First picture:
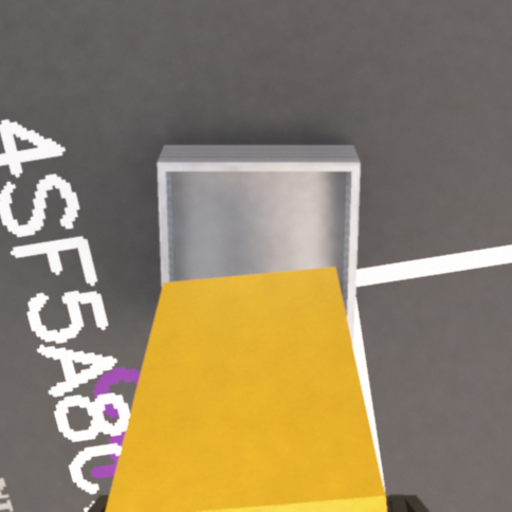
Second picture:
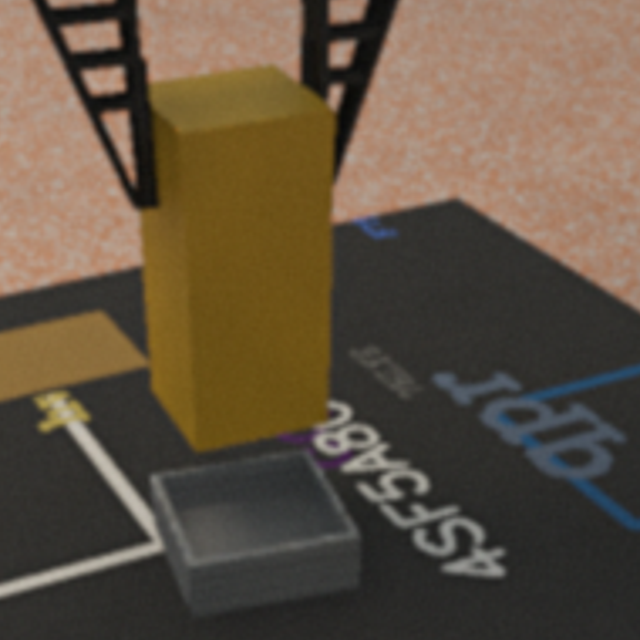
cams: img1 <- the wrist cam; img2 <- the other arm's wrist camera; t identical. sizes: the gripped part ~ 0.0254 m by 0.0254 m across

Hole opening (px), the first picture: (258, 258)
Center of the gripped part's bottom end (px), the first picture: (257, 351)
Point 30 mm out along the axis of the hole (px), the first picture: (258, 341)
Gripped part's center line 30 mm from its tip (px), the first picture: (257, 469)
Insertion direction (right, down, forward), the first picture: [0.00, -0.30, 0.95]
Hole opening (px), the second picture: (252, 503)
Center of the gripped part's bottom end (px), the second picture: (238, 407)
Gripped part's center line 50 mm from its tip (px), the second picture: (230, 123)
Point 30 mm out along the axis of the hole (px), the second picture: (248, 354)
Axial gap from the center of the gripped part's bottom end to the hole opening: 15.3 mm
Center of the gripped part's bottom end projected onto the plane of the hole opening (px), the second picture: (240, 479)
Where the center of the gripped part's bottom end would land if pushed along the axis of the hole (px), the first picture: (257, 308)
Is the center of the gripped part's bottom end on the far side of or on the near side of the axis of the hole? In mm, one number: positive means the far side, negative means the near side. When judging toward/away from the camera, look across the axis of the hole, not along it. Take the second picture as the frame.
8.9
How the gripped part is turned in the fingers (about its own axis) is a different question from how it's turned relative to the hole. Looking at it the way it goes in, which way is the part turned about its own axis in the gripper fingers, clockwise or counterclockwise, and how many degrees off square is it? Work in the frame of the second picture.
6° counterclockwise
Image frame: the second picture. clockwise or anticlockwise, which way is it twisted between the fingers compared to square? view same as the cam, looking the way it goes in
anticlockwise
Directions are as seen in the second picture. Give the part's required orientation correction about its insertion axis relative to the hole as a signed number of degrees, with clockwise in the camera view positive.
6°
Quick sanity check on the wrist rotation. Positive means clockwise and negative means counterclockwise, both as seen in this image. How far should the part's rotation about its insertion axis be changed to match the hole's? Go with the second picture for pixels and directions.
6°
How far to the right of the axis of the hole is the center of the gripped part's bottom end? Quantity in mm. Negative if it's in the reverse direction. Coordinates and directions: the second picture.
-2.2
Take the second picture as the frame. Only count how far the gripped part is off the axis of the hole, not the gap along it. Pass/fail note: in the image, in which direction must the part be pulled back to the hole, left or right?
Right
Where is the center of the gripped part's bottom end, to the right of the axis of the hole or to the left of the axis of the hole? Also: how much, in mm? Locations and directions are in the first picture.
Left, 0.2 mm
